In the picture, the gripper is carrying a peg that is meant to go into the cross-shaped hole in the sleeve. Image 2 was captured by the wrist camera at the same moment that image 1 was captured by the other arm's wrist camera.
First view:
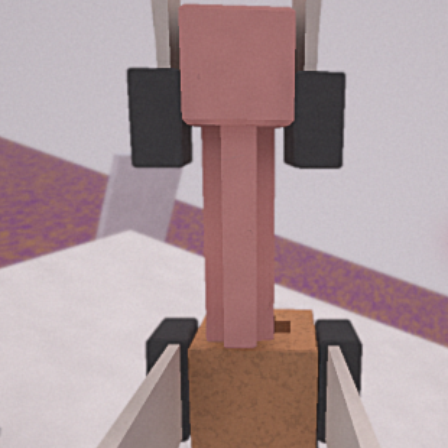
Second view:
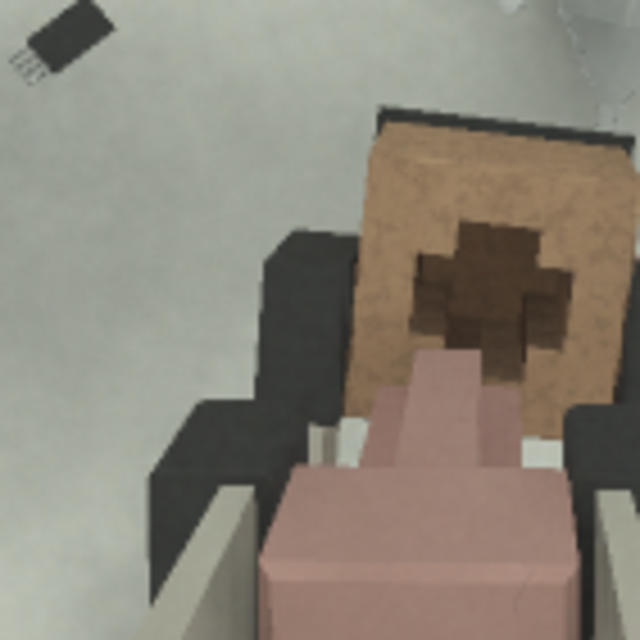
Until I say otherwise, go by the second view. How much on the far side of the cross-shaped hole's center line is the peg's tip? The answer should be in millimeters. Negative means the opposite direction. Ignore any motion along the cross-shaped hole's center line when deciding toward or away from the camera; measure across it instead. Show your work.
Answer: The second view: tip at (449, 415), cross-shaped hole at (491, 302)
The first view: tip at (240, 336), cross-shaped hole at (257, 326)
Let g be the gap along the axis, d the offset away from the second view's camera, and s the offset to the right in the second view
s ≈ -3.8 mm
In the second view it looks 13.0 mm out along the axis: 0.23 g + 0.97 d + 0.05 s = 13.0
In the first view it looks -2.4 mm out along the axis: 0.94 g - 0.35 d - 0.01 s = -2.4
Solving: g = 2.3 mm, d = 13.1 mm
Final answer: 13.1

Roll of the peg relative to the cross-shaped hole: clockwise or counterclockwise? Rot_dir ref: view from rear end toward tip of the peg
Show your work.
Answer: Across its tip, its midline runs from (385, 415) to (513, 416)
Matched to the cross-shaped hole, that would run from (385, 408) to (512, 423)
So it's rolled about 6° counterclockwise
Final answer: counterclockwise

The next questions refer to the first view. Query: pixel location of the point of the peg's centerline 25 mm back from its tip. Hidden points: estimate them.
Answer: (239, 234)

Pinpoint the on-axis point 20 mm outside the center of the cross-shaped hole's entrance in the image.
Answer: (257, 253)

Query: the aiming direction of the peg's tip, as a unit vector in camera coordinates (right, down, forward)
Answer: [-0.01, 0.97, 0.23]

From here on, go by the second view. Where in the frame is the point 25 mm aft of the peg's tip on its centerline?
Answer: (441, 491)

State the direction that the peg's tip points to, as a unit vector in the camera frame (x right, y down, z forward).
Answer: [0.00, -0.17, 0.98]

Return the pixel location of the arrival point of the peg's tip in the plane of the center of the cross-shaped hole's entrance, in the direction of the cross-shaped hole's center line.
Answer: (449, 409)

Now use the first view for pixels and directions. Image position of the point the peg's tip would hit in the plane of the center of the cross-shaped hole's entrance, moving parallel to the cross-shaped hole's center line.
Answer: (240, 345)

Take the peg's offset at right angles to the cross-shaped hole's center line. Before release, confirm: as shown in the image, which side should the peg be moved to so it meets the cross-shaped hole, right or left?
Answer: Right
